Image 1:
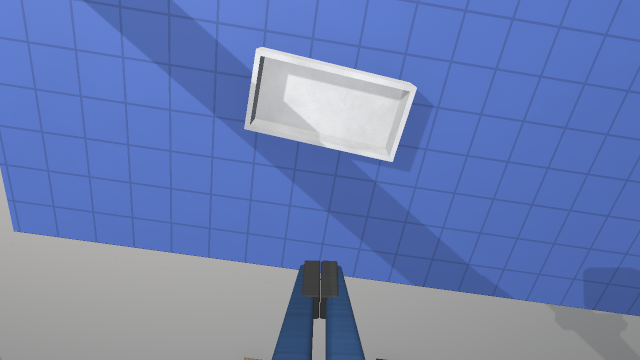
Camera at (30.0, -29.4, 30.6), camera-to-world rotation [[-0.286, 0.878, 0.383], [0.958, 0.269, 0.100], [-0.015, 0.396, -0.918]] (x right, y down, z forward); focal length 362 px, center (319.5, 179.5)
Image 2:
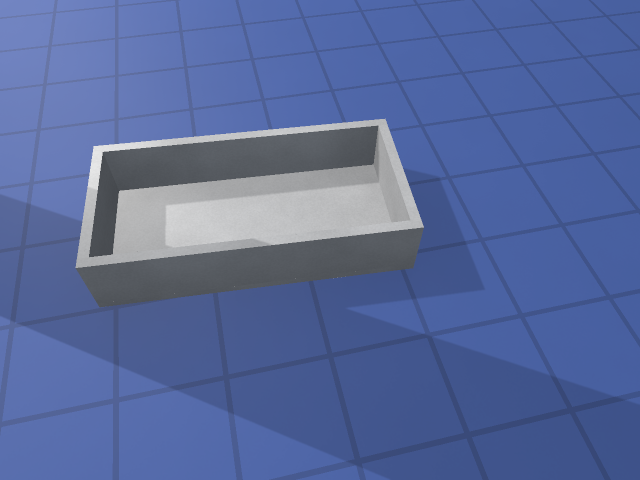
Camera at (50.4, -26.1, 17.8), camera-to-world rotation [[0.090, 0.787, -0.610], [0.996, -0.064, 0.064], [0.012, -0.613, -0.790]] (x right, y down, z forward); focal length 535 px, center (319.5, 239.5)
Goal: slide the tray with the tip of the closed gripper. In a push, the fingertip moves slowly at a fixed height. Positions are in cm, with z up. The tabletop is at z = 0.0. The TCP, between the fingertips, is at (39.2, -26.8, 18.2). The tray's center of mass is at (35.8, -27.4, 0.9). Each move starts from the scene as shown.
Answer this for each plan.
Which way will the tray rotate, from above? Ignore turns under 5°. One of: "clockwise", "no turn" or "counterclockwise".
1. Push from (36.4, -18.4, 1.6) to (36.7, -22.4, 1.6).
no turn
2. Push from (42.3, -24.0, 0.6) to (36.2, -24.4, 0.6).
counterclockwise
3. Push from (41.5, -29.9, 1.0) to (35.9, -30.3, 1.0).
clockwise
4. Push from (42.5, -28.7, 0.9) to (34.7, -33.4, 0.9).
clockwise
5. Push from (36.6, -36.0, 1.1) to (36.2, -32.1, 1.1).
no turn
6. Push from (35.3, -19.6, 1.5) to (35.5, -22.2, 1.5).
no turn
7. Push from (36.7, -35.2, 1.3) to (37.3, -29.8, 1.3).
counterclockwise
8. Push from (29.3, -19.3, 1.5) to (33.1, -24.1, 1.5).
clockwise
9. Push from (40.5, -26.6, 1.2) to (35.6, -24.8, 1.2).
counterclockwise
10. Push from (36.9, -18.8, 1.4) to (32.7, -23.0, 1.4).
counterclockwise
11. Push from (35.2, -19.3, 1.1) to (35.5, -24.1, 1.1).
no turn
